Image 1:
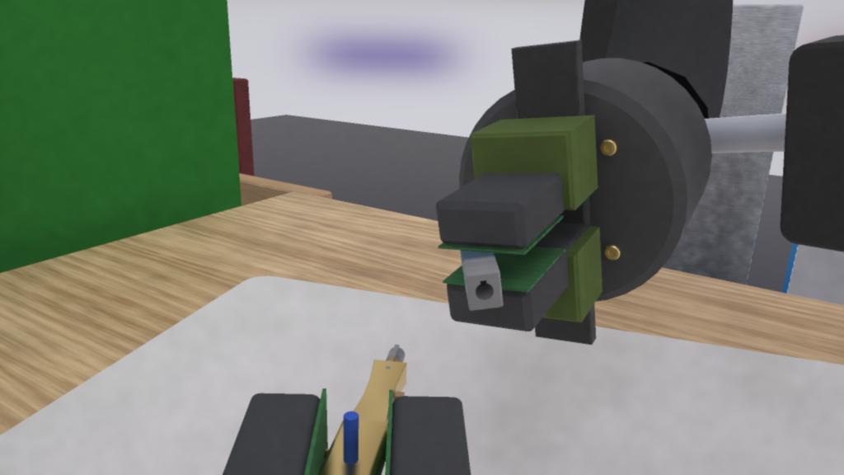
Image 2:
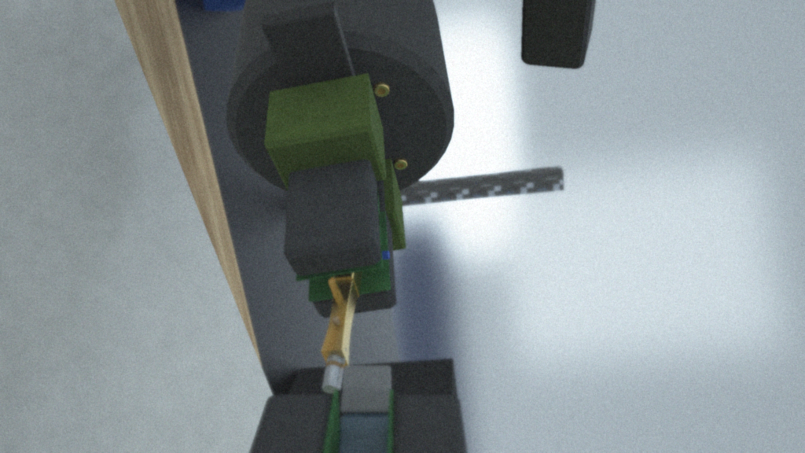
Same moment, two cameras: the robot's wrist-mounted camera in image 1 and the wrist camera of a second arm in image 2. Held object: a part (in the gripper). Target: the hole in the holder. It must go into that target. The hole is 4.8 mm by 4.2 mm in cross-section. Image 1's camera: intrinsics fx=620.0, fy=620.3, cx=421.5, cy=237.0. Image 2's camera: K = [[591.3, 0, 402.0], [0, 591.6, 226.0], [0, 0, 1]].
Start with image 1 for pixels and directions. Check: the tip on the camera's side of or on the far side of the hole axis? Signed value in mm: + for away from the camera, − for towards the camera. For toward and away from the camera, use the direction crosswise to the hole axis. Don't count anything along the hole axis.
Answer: 11
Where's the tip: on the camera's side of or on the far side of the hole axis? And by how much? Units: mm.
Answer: far side, 11 mm
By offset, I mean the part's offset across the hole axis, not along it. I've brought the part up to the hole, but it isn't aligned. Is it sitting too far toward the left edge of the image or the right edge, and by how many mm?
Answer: The left edge, 21 mm
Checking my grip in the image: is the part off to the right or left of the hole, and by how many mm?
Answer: Left, 21 mm
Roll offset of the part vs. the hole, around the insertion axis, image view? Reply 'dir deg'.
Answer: cw 9.8
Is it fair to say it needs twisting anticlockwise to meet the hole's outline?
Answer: Yes
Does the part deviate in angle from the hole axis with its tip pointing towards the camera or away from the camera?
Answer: away
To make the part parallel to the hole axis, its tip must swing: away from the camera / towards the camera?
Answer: towards
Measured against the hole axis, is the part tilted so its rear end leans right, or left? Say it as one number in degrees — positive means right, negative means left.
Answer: -8.0
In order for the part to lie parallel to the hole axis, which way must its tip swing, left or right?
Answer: left
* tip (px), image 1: (397, 354)
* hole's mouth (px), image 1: (484, 291)
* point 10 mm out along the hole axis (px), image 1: (489, 310)
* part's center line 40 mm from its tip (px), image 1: (354, 465)
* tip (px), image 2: (330, 389)
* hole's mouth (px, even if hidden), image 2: (368, 373)
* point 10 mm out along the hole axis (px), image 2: (369, 328)
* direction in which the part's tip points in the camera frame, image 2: [-0.06, 0.69, -0.72]
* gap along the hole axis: 6 mm
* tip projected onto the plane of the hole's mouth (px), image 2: (328, 413)
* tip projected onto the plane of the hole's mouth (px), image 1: (397, 342)
